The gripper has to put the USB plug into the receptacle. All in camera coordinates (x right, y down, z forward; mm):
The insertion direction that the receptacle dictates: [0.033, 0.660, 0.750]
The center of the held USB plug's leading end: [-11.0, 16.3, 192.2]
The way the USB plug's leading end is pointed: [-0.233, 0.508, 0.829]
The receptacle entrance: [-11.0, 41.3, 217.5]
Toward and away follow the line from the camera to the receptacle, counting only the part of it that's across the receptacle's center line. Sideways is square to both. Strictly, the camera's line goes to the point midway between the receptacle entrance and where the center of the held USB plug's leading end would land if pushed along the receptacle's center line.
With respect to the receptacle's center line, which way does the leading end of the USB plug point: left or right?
left

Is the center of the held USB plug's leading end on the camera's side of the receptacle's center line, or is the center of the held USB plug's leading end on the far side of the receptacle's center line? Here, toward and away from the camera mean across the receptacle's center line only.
far side

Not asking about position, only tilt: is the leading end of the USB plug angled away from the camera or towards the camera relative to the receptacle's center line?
away

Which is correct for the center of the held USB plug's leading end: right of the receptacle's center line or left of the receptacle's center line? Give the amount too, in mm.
1 mm right
